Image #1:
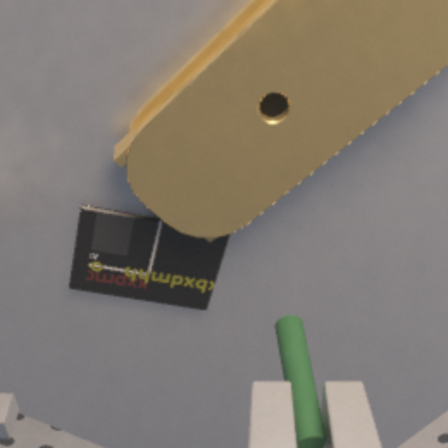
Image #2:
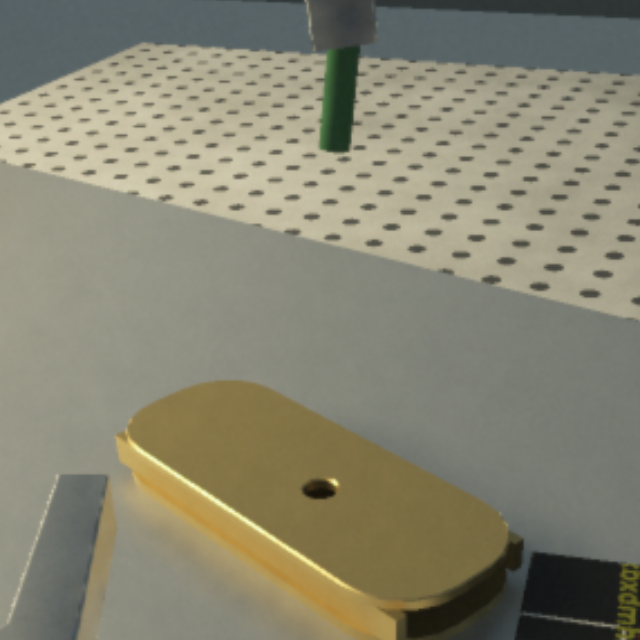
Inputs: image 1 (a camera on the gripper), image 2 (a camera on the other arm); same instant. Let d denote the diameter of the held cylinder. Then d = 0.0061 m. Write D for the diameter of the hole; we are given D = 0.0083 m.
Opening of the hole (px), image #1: [274, 108]
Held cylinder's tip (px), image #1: [288, 324]
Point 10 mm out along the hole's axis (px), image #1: [277, 127]
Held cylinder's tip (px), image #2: [334, 148]
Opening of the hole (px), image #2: [320, 488]
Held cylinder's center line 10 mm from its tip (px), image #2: [339, 94]
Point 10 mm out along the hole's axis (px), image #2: [318, 452]
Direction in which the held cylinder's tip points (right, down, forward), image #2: [-0.08, 0.83, 0.55]
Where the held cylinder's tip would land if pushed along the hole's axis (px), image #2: [345, 496]
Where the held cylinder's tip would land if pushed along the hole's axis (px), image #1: [260, 128]
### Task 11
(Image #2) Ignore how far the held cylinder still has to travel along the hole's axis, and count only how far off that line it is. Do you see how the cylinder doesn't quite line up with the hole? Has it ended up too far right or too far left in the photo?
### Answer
It's ended up too far right.
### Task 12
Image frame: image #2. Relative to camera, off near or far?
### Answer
Near
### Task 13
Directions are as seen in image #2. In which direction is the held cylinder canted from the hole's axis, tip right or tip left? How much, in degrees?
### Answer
7 degrees left
